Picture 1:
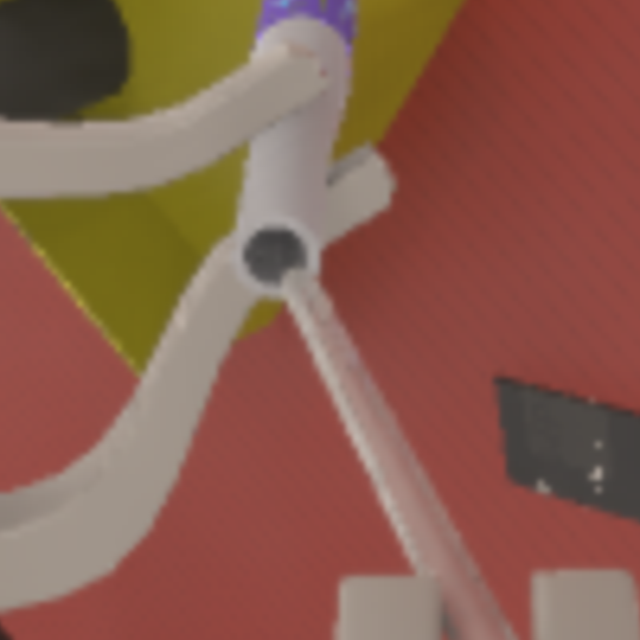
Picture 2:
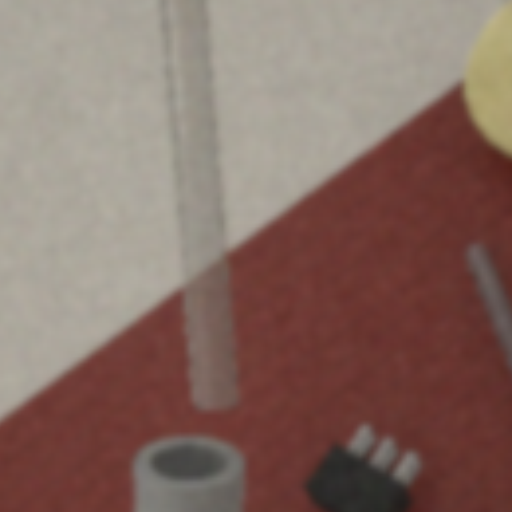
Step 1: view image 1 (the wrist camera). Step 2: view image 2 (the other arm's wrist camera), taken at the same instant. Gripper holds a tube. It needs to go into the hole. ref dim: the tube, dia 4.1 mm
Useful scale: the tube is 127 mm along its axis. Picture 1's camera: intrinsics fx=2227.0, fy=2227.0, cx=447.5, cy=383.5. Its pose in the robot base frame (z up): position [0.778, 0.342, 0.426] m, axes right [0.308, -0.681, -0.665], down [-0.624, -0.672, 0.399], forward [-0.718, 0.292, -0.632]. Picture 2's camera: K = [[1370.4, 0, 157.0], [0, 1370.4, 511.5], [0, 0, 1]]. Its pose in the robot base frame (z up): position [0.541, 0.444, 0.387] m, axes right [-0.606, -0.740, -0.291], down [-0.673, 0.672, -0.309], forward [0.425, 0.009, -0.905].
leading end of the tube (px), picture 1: [299, 284]
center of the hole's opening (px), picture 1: [276, 256]
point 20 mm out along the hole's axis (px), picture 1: [266, 328]
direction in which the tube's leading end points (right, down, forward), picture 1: [-0.18, -0.26, 0.95]
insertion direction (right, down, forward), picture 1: [-0.02, -0.44, 0.90]
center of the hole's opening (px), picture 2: [188, 462]
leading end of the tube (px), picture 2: [216, 404]
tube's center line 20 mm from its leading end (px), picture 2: [198, 185]
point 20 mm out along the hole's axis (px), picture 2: [186, 259]
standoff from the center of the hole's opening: 5 mm
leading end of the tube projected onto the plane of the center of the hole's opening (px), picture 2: [216, 452]
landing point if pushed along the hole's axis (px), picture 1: [301, 267]
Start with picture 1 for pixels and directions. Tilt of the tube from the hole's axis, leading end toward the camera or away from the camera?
away
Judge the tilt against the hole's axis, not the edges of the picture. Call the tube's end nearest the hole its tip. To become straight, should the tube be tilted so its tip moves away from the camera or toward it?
It should be tilted so its tip moves toward the camera.
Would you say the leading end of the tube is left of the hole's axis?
no
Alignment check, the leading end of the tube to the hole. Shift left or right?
left
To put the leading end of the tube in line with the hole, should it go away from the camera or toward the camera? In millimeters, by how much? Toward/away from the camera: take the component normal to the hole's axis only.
1 mm toward
